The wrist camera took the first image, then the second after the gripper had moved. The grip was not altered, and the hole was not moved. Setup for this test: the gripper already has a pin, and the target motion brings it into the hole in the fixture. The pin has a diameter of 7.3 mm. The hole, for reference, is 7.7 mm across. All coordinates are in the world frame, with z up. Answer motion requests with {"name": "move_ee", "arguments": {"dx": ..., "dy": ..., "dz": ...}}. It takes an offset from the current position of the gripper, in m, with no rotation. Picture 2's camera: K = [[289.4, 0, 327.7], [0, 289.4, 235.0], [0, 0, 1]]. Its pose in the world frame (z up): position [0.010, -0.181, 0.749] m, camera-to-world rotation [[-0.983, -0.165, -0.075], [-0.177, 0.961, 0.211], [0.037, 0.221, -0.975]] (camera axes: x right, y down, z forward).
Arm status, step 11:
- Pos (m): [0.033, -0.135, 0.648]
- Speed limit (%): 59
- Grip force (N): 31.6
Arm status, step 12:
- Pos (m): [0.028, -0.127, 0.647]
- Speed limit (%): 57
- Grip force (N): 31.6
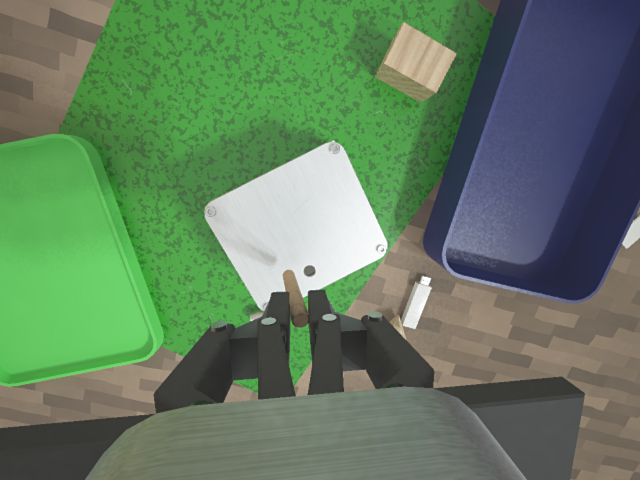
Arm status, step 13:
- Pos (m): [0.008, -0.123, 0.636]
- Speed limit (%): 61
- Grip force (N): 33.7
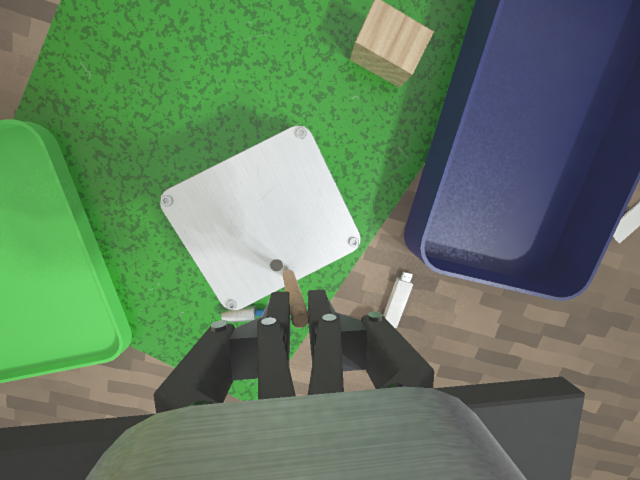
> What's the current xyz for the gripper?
[0.008, -0.123, 0.636]

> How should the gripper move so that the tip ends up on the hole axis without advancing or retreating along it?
{"name": "move_ee", "arguments": {"dx": 0.008, "dy": -0.003, "dz": 0.000}}

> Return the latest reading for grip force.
33.7 N

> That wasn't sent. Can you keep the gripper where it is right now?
{"name": "move_ee", "arguments": {"dx": 0.000, "dy": 0.000, "dz": 0.000}}
